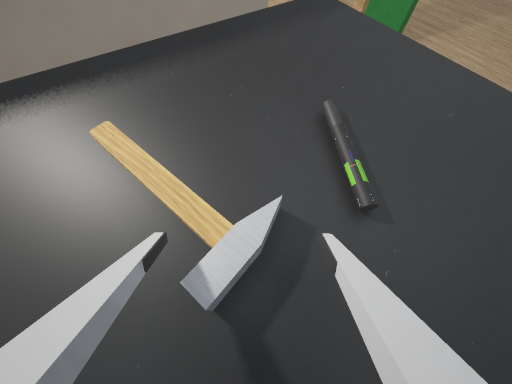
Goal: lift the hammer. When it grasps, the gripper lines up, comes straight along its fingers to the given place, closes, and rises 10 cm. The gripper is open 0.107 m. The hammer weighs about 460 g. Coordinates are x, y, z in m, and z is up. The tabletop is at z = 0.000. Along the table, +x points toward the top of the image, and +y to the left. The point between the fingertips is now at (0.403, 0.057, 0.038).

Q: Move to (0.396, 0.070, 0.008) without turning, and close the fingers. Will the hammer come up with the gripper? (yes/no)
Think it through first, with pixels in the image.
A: Open fingertips: (163, 256) and (295, 258)
Their height above the table: 0.008 m
Way in: clear.
The fingers overlap it by 0.033 m from their tips.
Width at the pads: 0.049 m
Once gripped, the pads press on it head-on.
Weight: about 460 g
Center of mass: (224, 243)
The pads can hold that.
Answer: yes

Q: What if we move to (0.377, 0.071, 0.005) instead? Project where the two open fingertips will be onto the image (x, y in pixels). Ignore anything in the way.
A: (158, 282) and (296, 283)
